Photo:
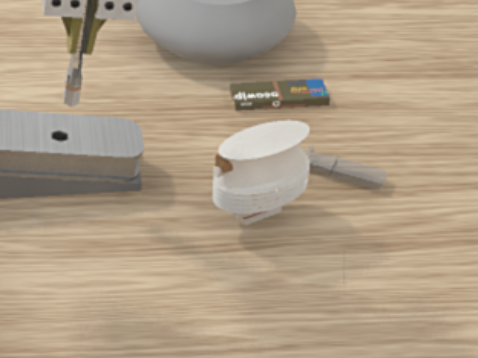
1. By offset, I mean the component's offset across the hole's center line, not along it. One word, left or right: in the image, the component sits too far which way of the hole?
right

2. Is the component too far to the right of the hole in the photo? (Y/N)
Y

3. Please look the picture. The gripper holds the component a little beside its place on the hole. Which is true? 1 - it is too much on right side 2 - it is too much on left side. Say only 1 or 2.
1

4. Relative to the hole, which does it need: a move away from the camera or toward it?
away

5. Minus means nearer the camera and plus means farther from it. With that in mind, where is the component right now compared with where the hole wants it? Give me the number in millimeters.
-5.0 mm
